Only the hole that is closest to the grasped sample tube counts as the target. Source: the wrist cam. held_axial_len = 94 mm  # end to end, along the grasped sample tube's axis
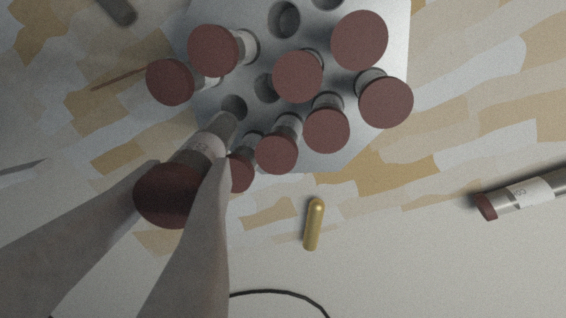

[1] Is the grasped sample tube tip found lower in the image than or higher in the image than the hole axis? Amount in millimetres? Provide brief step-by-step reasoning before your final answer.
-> Tip at (225, 124), hole at (233, 109)
Gap along the axis ≈ 19.5 mm
Pushed straight in, it lands at (234, 116)
Its miss has a component of 7.6 px toward the bottom of the picture
Scale that way ≈ 1.31 px/mm
Offset = 7.6 / 1.31 = 5.8 mm
So: 5.8 mm lower

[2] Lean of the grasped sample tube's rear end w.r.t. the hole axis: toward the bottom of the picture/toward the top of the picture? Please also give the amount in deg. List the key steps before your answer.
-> Tip at (225, 124)
50 mm back along its center line: (204, 153)
If it were straight, that would be at (188, 155)
The difference has a component of 3.3 px toward the top of the picture
At about 1.8 px/mm, that's 3.3 / 1.8 = 1.8 mm
Its rear end leans asin(1.8 / 50) = 2° that way, so its tip points toward the bottom of the picture
So: 2 degrees up

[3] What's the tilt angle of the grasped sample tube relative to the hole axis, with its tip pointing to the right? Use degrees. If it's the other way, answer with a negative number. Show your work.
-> Tip at (225, 124)
50 mm back along its center line: (204, 153)
If it were straight, that would be at (188, 155)
The difference has a component of 16.0 px to the right
At about 1.84 px/mm, that's 16.0 / 1.84 = 8.7 mm
Its rear end leans asin(8.7 / 50) = 10° that way, so its tip points to the left
So: -10
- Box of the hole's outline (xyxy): [220, 95, 247, 122]
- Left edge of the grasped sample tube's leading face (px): (211, 124)
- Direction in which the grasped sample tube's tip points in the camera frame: [0.00, -0.41, 0.91]
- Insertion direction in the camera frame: [0.17, -0.43, 0.88]
